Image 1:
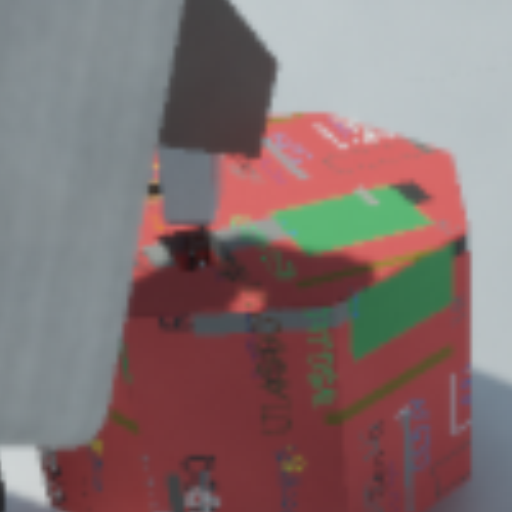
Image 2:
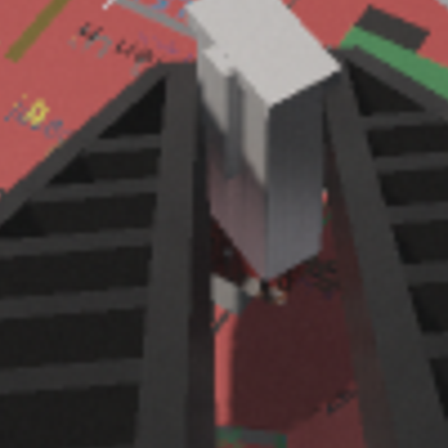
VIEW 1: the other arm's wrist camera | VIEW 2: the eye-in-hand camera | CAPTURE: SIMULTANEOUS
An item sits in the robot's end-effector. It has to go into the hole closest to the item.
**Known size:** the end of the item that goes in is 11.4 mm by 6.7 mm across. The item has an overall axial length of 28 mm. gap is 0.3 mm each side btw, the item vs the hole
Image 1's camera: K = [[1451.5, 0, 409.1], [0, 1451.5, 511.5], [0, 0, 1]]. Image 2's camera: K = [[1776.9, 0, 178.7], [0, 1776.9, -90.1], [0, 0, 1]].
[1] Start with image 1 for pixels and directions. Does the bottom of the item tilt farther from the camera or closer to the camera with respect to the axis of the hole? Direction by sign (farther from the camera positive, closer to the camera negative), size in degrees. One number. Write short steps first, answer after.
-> Bottom at (194, 205)
10 mm back along its center line: (187, 130)
If it were straight, that would be at (184, 130)
The difference has a component of 0.6 px closer to the camera
At about 3.09 px/mm, that's 0.6 / 3.09 = 0.2 mm
Its back end leans asin(0.2 / 10) = 1° that way, so its bottom points farther from the camera
Answer: 1
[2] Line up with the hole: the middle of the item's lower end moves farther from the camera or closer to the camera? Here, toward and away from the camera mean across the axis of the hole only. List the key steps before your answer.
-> Image 1: bottom at (194, 205), hole at (195, 247)
Image 2: bottom at (260, 225), hole at (245, 253)
Let g be the gap along the axis, d the offset away from image 1's camera, and s the offset to the right in image 1
s ≈ 0.6 mm
In image 1 it looks 5.3 mm out along the axis: 0.9 g + 0.44 d = 5.3
In image 2 it looks 1.7 mm across the axis (right is positive): -0.62 d + 0.79 s = 1.7
Solving: g = 6.9 mm, d = -2.0 mm
Answer: farther
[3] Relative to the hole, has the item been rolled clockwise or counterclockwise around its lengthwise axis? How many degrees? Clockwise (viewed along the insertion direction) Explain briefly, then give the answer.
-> Across its bottom, its midline runs from (167, 205) to (220, 205)
Matched to the hole, that would run from (168, 210) to (218, 200)
So it's rolled about 25° clockwise
Answer: clockwise, 25°
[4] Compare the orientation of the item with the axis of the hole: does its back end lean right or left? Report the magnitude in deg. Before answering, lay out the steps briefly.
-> Bottom at (194, 205)
10 mm back along its center line: (187, 130)
If it were straight, that would be at (184, 130)
The difference has a component of 3.8 px right
At about 8.16 px/mm, that's 3.8 / 8.16 = 0.5 mm
Its back end leans asin(0.5 / 10) = 3° that way, so its bottom points left
Answer: right, 3°
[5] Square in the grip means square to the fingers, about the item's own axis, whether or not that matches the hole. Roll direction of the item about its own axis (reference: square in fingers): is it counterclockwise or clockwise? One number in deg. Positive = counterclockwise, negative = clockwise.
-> 30
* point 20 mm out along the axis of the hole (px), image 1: (175, 100)
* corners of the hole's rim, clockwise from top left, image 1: (154, 236), (205, 224), (236, 259), (183, 272)
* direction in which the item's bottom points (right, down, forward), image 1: [-0.02, 0.79, 0.61]
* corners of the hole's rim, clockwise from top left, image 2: (214, 201), (315, 252), (278, 308), (175, 254)
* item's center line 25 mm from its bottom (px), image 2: (261, 62)
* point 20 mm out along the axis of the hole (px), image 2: (234, 137)
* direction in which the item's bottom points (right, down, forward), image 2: [0.03, 0.69, 0.73]
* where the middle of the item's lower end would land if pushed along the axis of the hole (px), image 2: (263, 262)
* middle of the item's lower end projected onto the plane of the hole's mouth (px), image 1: (200, 254)
